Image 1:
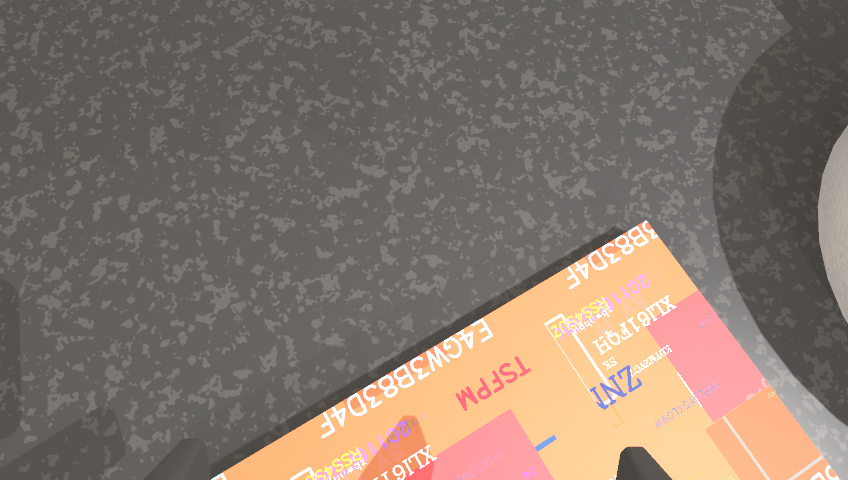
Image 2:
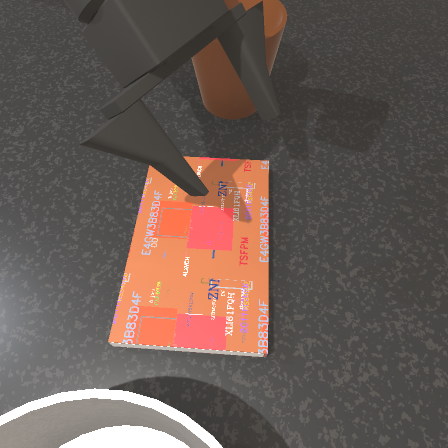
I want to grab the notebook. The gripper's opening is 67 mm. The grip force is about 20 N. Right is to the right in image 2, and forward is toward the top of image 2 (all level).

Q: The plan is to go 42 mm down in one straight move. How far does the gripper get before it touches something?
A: All the way
